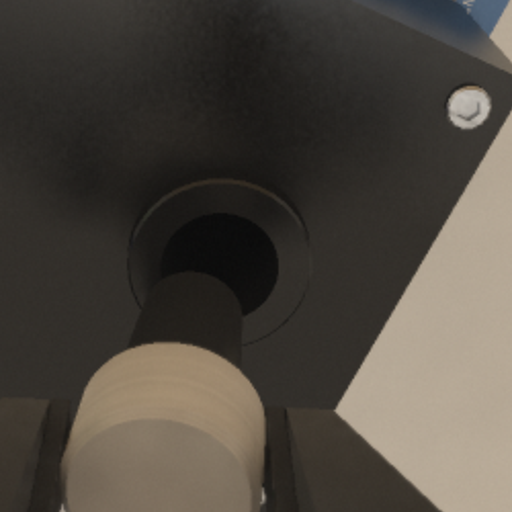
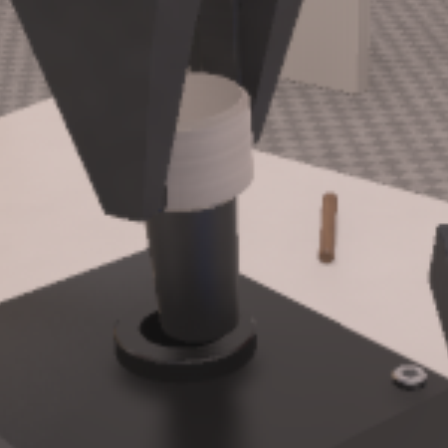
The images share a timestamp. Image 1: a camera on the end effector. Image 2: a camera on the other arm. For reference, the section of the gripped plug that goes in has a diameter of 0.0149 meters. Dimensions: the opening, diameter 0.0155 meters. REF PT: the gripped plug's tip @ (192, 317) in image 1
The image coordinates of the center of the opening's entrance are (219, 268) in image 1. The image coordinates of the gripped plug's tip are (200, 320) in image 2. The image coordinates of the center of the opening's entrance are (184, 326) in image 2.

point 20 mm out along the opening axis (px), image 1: (222, 341)
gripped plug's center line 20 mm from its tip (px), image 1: (177, 396)
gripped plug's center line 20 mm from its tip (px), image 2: (190, 213)
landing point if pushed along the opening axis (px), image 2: (201, 341)
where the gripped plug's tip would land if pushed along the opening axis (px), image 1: (192, 303)
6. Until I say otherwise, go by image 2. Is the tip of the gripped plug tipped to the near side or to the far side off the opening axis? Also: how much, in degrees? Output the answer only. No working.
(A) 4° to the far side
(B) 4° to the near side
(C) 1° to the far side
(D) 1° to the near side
A
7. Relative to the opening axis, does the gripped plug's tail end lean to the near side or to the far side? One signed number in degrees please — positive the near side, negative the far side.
+4
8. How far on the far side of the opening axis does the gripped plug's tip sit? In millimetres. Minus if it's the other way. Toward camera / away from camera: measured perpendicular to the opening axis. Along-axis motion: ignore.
-5.6
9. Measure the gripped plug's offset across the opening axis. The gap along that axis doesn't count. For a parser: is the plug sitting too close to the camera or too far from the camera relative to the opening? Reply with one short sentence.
It is too close to the camera.
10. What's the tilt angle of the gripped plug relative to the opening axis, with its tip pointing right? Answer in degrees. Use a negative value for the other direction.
+2
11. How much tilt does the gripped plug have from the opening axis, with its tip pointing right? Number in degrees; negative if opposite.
+2
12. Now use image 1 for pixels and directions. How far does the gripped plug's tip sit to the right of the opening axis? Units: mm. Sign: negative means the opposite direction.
-3.7
